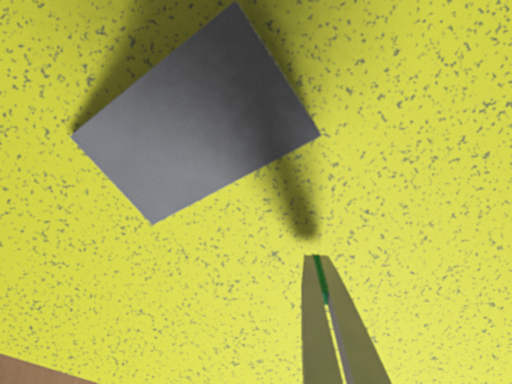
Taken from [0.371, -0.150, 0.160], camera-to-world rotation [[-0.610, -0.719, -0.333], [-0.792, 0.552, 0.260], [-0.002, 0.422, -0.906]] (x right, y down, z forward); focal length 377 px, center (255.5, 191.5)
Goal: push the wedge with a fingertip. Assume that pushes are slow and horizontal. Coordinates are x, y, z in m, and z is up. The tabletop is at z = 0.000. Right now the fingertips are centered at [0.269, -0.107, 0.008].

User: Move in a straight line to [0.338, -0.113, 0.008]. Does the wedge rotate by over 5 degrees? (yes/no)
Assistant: no

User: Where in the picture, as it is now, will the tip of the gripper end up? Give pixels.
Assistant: [235, 144]

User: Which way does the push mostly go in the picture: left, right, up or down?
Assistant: up

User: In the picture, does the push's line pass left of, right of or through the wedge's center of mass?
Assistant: Through it

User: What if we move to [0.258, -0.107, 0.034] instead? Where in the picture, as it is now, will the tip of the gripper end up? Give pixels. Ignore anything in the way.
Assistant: [337, 311]

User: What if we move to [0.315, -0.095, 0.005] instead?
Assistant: [236, 202]

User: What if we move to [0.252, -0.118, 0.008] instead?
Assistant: [352, 270]

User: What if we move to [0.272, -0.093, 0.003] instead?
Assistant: [286, 263]
